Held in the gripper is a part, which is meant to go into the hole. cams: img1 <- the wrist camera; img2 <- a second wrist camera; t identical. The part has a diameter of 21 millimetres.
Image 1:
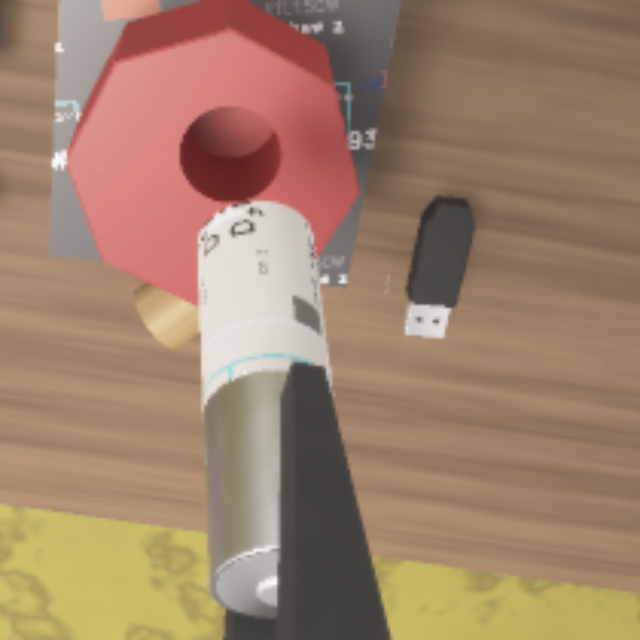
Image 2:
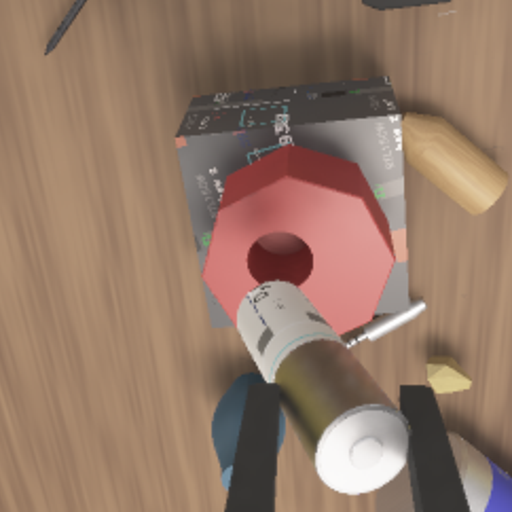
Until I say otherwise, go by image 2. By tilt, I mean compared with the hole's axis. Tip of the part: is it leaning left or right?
Left.
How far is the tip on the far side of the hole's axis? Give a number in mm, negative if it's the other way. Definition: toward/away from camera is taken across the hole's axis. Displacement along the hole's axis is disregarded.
-5
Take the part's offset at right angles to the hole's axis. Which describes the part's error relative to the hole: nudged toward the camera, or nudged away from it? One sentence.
It's nudged toward the camera.
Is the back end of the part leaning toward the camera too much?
Yes
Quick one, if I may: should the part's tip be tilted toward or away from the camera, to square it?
Toward
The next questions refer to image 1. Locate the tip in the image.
[255, 242]
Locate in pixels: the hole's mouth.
[230, 155]
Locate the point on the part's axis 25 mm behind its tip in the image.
[263, 347]
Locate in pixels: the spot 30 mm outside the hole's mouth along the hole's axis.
[230, 213]
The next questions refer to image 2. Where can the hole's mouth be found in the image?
[280, 261]
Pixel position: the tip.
[273, 315]
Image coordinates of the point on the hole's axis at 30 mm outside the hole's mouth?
[276, 308]
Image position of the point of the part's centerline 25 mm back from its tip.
[299, 354]
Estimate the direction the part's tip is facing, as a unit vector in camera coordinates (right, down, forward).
[-0.29, -0.40, 0.87]
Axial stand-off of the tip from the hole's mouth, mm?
42 mm
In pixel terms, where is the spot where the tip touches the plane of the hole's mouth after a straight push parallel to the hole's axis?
[278, 249]
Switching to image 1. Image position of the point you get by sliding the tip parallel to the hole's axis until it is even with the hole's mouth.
[252, 158]
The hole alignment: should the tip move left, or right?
left
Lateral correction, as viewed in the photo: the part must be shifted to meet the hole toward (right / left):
Left
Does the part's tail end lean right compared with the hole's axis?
yes
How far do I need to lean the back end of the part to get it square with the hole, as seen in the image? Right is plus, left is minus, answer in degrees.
-2°
